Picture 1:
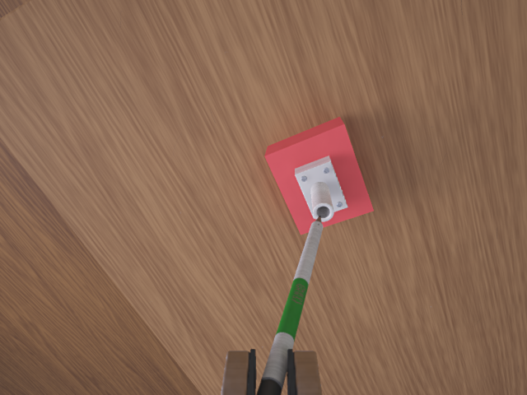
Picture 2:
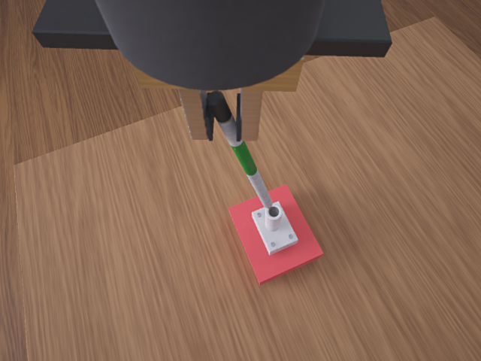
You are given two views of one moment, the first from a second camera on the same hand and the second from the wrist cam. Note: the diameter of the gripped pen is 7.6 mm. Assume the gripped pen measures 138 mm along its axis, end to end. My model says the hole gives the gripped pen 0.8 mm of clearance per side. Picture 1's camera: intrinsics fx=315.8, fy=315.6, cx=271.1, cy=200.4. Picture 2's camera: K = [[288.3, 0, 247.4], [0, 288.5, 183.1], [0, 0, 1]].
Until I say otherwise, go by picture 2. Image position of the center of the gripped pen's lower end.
[271, 209]
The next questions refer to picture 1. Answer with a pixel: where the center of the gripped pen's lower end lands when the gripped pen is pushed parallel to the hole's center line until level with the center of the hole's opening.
[319, 212]
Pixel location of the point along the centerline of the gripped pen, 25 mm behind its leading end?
[314, 234]
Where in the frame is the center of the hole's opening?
[323, 212]
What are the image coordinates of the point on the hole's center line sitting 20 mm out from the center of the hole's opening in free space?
[325, 227]
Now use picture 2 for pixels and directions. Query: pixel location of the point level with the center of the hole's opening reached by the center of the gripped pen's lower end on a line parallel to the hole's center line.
[270, 211]
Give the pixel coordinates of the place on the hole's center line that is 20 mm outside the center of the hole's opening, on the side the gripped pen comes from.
[274, 202]
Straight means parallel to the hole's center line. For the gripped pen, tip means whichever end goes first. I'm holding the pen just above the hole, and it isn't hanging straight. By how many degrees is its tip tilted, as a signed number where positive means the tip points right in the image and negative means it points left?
11.2°
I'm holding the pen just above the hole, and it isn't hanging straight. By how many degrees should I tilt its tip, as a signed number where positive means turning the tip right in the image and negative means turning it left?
-11.2°
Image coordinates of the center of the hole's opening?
[274, 211]
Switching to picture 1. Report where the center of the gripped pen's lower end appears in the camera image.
[320, 215]
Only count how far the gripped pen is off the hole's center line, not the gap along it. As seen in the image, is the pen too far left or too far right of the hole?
Too far left
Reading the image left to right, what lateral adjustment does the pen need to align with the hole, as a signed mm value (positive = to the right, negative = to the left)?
+3 mm
